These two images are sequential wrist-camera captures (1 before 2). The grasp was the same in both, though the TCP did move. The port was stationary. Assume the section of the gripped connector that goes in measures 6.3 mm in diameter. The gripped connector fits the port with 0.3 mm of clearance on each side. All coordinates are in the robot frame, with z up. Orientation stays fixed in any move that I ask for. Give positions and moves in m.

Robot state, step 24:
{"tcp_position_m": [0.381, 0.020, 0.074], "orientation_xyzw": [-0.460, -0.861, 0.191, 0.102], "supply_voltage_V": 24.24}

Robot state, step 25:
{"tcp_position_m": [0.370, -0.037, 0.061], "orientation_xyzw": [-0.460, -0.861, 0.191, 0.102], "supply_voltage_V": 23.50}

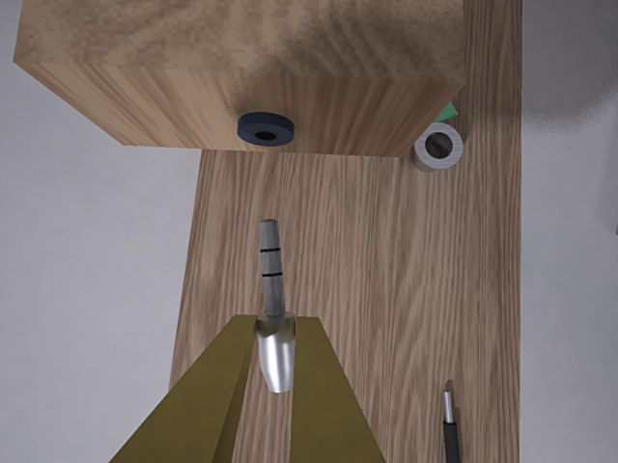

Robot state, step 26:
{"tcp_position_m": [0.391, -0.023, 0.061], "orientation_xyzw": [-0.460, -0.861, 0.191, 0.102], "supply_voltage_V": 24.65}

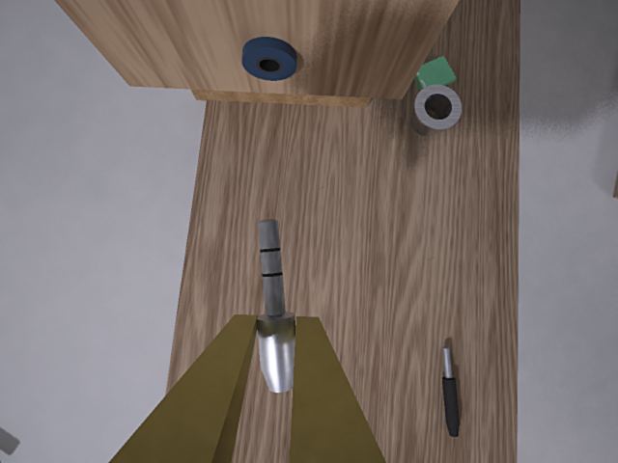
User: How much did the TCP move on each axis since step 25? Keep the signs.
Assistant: [0.021, 0.014, 0.000]
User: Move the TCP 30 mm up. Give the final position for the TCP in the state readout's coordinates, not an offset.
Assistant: [0.391, -0.023, 0.091]
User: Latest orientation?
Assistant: [-0.460, -0.861, 0.191, 0.102]
